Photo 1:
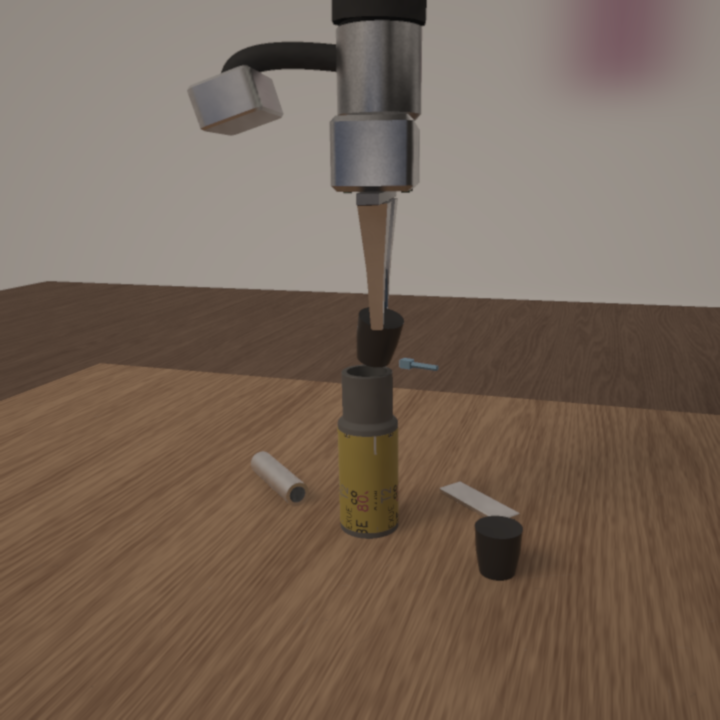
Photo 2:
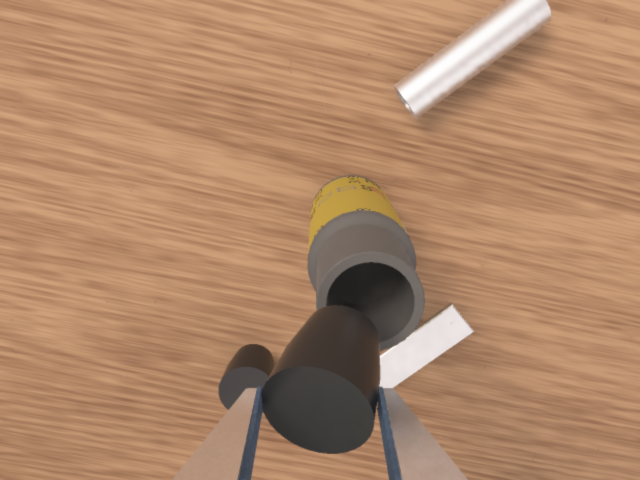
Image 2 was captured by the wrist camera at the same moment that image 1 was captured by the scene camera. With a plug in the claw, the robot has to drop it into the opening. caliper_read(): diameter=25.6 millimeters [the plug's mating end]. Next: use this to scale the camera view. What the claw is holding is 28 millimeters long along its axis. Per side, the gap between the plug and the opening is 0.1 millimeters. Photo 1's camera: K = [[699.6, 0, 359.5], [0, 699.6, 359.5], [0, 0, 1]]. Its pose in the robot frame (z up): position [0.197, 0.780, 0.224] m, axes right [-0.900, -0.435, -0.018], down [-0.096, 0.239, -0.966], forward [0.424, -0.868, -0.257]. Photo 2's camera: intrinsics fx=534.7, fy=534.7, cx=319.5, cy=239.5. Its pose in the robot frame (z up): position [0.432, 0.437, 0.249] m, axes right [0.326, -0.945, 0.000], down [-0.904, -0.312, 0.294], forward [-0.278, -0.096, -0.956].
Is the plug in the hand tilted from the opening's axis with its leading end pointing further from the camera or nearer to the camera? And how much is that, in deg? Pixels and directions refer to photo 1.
further, 15.7°

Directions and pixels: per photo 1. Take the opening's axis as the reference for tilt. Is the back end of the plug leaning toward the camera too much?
Yes

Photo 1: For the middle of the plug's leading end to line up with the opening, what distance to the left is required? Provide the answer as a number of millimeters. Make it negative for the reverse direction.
4

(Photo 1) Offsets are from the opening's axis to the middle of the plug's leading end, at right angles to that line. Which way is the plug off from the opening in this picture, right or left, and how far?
Right, 4 mm

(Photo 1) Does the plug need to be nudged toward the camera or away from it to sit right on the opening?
Away from it

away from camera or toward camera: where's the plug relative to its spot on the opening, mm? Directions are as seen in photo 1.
toward camera, 9 mm
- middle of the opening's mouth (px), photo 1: (367, 371)
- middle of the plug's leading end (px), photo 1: (373, 358)
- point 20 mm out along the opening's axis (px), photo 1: (366, 339)
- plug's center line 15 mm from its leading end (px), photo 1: (377, 336)
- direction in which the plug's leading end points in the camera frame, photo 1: [-0.15, 0.85, 0.50]
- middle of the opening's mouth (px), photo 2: (370, 303)
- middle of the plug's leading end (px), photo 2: (342, 336)
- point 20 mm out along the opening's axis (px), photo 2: (377, 335)
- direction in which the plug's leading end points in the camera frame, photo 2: [0.25, -0.47, 0.85]
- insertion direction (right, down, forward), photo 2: [0.00, -0.29, 0.96]
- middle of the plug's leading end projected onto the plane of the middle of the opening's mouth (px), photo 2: (340, 319)
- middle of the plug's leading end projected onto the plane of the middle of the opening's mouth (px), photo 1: (373, 375)
